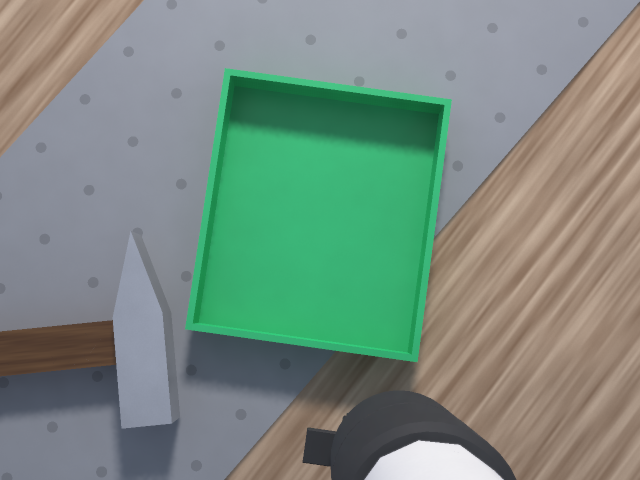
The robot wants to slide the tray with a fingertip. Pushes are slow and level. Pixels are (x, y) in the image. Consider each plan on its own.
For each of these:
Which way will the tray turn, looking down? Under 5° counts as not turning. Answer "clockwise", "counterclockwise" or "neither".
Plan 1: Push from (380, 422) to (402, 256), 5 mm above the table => counterclockwise
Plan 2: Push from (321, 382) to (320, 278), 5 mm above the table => neither
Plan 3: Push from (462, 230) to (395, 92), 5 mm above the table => counterclockwise
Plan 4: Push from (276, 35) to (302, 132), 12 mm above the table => neither
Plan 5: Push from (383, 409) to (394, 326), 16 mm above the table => counterclockwise
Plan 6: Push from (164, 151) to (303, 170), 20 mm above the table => clockwise
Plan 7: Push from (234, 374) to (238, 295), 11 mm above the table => clockwise
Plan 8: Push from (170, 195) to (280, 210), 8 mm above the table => neither
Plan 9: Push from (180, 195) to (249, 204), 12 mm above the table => neither
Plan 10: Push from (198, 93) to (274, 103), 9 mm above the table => clockwise
